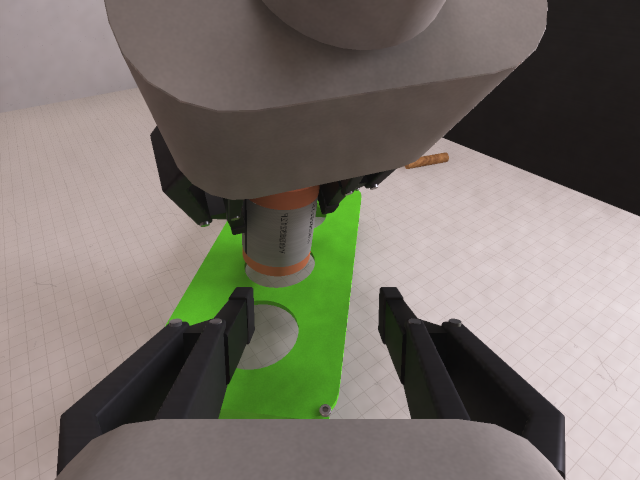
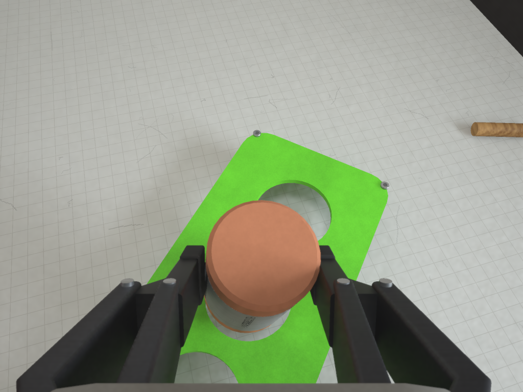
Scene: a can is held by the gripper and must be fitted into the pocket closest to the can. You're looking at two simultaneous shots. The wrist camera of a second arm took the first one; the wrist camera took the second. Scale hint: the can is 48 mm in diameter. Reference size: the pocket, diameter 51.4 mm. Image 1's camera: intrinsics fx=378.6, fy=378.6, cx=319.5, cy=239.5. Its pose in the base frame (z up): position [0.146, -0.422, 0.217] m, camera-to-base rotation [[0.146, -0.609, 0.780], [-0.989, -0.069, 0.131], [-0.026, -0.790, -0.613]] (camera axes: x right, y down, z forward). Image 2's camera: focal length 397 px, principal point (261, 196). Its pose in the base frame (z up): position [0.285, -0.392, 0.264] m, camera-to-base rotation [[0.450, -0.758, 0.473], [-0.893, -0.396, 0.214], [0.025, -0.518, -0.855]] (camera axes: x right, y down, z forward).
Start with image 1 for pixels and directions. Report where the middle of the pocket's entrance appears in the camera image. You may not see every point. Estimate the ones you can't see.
(279, 262)
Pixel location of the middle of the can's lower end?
(276, 253)
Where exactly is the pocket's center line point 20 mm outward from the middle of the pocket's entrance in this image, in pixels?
(277, 241)
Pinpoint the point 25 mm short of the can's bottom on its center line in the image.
(278, 227)
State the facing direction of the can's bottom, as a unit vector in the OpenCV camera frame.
[-0.12, 0.75, 0.65]
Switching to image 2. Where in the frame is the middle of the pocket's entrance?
(248, 295)
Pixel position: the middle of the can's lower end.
(245, 289)
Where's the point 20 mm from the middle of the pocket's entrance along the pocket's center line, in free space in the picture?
(248, 284)
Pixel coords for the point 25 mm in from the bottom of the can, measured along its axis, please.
(251, 278)
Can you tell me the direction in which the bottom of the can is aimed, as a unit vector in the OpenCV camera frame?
[-0.15, 0.43, 0.89]
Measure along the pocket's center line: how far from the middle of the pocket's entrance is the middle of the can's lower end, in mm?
7.9 mm
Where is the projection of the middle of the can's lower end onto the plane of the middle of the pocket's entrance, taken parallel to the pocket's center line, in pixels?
(246, 293)
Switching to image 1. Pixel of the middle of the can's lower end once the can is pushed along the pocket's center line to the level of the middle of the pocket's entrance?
(277, 262)
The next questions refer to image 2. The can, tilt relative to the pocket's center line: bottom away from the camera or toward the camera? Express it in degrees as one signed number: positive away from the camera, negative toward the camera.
6
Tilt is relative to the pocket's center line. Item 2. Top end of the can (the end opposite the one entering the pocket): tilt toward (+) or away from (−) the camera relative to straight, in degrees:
6°
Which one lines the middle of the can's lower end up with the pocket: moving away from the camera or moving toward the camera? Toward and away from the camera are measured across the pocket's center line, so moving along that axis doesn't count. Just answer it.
toward
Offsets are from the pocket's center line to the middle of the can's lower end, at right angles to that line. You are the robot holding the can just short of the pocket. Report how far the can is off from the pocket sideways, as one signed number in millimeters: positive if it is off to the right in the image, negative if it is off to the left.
-1.5 mm
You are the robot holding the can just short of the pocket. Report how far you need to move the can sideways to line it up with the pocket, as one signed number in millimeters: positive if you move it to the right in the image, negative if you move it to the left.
+1.5 mm
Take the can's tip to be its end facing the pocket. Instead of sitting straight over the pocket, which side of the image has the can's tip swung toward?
Left
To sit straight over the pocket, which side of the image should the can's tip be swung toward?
Right
